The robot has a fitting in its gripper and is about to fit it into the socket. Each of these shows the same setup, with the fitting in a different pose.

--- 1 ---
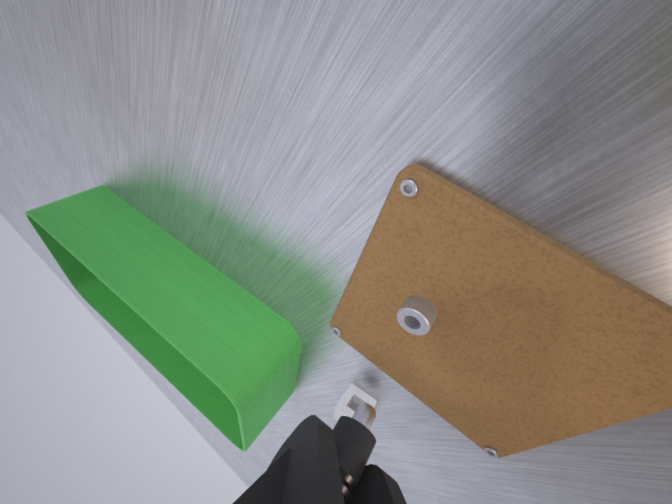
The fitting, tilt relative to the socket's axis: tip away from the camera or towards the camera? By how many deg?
0 degrees
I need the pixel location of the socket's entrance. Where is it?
(412, 322)
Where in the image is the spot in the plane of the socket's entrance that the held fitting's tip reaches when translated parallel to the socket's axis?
(417, 324)
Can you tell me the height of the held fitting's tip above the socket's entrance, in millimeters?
35.4

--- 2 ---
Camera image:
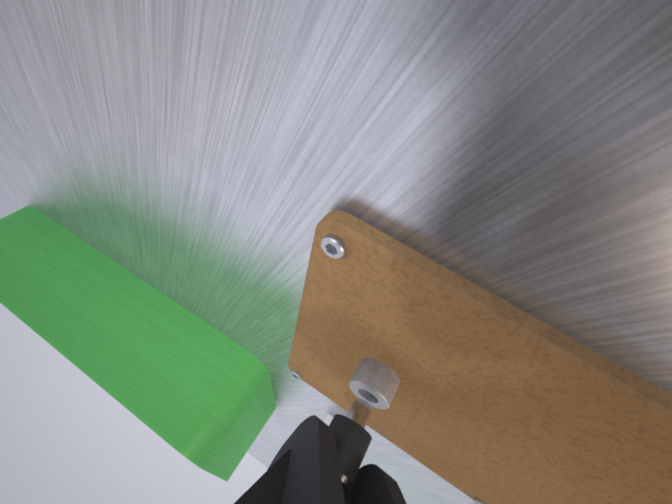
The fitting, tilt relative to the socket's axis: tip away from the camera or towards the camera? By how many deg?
0 degrees
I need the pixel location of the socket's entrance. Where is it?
(367, 396)
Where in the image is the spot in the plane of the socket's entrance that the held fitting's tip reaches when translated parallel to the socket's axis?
(367, 396)
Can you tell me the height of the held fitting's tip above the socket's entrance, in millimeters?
2.1

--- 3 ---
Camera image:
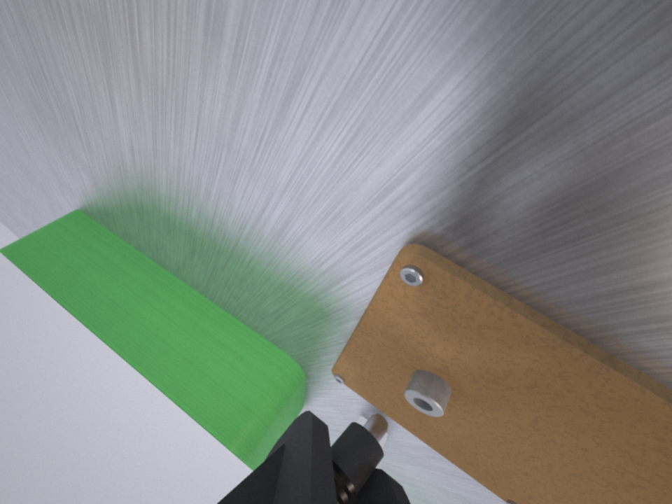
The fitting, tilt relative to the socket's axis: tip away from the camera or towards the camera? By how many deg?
8 degrees away
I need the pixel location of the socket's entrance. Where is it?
(422, 404)
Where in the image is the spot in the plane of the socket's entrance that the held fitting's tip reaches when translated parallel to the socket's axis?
(401, 379)
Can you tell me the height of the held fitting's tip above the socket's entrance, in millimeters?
13.0

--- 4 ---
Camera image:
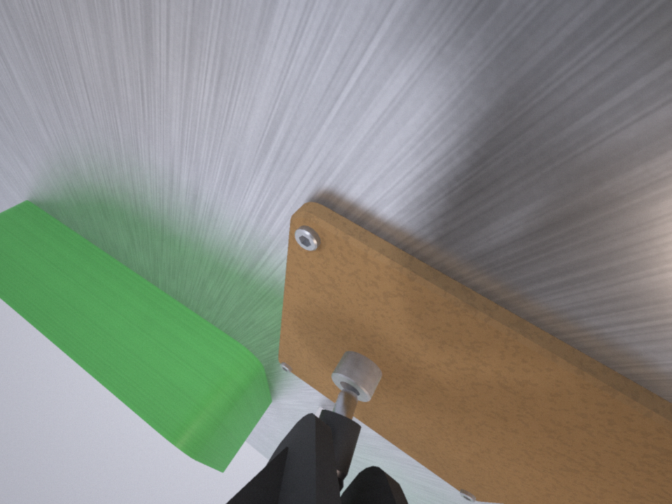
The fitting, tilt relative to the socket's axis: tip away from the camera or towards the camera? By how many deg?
4 degrees towards
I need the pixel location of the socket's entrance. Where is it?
(349, 388)
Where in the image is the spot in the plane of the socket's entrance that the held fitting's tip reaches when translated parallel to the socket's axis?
(352, 388)
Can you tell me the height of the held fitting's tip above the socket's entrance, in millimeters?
1.4

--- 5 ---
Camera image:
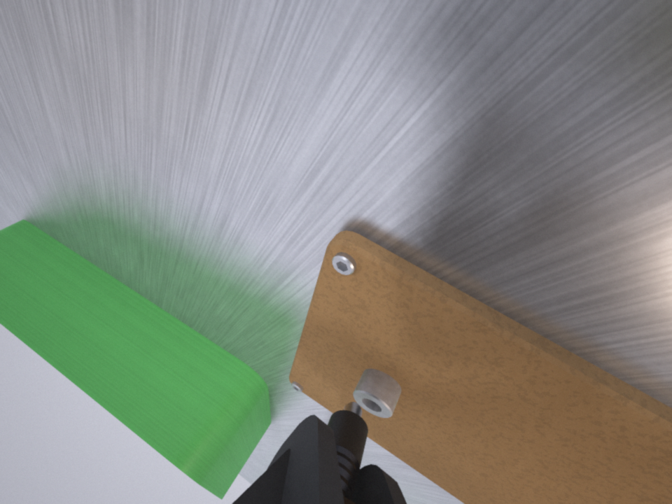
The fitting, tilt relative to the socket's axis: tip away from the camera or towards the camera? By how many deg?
25 degrees away
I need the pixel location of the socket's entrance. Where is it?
(371, 405)
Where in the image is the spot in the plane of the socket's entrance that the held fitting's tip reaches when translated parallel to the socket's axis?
(357, 400)
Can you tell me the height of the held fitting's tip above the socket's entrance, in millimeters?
2.4

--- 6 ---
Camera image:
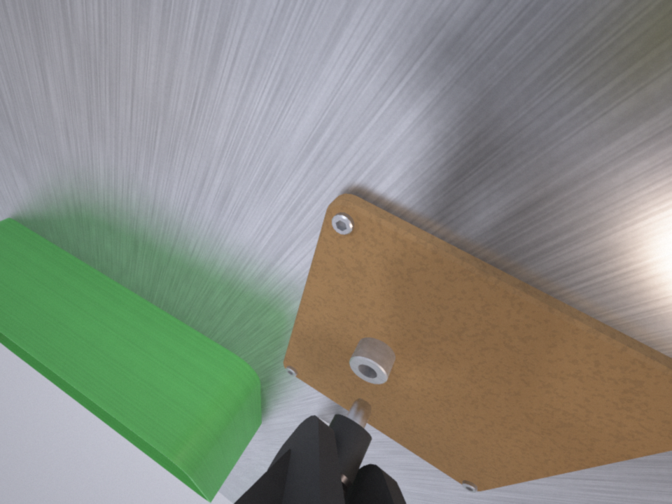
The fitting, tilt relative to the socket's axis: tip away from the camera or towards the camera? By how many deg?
6 degrees towards
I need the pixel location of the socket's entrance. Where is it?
(367, 371)
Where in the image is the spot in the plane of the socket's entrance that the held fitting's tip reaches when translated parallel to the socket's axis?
(377, 372)
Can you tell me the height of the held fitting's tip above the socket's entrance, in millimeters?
10.2
